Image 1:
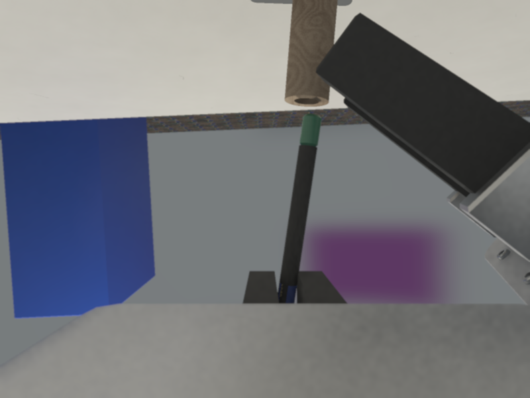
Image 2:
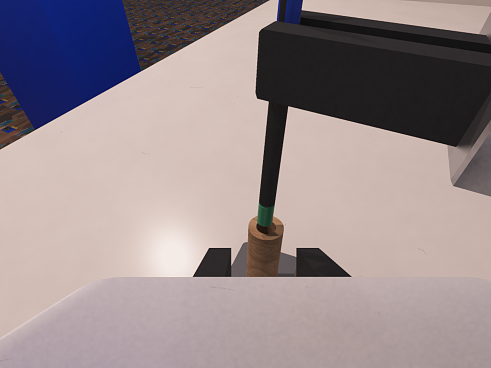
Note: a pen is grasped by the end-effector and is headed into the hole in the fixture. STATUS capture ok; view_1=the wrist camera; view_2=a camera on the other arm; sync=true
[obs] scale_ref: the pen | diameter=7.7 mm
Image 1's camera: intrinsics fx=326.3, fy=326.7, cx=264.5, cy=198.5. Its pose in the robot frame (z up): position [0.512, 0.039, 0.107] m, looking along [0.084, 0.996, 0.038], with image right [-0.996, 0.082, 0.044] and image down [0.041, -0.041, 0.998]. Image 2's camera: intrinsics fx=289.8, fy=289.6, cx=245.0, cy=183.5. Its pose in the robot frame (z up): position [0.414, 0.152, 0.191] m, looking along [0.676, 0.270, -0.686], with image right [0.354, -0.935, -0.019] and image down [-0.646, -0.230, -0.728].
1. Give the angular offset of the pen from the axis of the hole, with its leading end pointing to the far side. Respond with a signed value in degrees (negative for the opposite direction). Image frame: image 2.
-3
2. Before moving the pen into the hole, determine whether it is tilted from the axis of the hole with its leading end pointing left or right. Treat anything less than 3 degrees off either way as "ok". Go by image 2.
ok
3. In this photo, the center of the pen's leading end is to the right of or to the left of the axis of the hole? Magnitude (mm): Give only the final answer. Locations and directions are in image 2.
Left, 1.0 mm
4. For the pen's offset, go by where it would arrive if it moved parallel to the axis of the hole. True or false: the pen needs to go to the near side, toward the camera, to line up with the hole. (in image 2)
False
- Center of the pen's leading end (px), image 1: (312,115)
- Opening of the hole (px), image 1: (306,101)
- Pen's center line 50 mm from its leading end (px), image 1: (295,234)
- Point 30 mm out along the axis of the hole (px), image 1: (300,174)
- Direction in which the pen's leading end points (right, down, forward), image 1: [0.14, -0.99, -0.05]
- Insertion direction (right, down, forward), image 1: [0.08, -1.00, -0.05]
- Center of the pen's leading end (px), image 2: (264,222)
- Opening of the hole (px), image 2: (266,226)
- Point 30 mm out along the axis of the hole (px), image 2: (270,179)
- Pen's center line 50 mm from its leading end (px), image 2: (275,127)
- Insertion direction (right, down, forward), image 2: [-0.02, 0.80, 0.60]
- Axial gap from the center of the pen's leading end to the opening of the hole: 5.5 mm
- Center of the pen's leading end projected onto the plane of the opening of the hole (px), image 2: (263,230)
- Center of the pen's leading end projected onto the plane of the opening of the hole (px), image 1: (313,102)
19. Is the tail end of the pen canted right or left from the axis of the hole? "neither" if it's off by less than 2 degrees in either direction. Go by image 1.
Left
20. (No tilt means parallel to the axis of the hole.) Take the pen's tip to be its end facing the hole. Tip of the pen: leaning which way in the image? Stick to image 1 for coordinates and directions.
Right
